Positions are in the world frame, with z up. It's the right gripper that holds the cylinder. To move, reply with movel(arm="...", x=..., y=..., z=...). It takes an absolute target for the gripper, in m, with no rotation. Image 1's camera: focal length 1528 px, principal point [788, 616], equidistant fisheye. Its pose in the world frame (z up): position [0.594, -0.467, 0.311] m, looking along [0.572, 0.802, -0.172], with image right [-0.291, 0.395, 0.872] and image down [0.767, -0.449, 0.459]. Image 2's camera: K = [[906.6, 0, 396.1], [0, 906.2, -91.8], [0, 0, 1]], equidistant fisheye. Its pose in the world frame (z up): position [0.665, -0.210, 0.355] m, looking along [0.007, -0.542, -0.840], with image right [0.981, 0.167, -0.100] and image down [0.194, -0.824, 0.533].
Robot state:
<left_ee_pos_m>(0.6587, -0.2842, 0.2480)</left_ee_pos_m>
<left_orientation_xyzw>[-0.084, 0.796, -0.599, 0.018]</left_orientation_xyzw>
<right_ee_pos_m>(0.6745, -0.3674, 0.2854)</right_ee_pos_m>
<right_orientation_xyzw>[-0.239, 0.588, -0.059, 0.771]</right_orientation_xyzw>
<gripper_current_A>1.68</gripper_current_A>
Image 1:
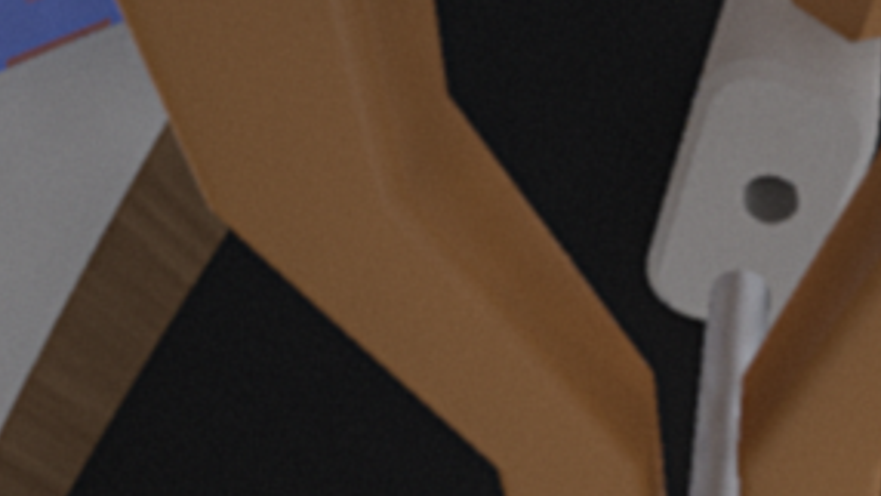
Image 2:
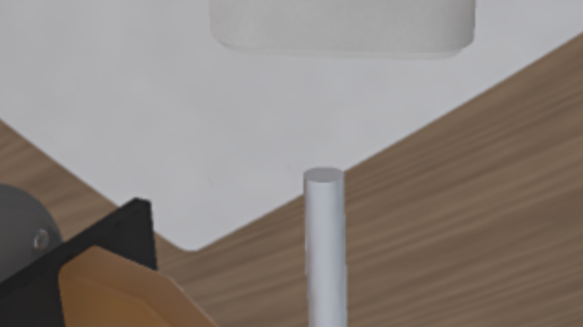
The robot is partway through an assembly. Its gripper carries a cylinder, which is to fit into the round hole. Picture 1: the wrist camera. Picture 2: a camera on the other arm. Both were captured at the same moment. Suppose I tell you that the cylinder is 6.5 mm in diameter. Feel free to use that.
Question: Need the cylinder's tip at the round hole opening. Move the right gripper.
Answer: movel(arm="right", x=0.6716, y=-0.3453, z=0.2779)
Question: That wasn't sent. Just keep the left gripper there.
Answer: movel(arm="left", x=0.6587, y=-0.2842, z=0.2480)
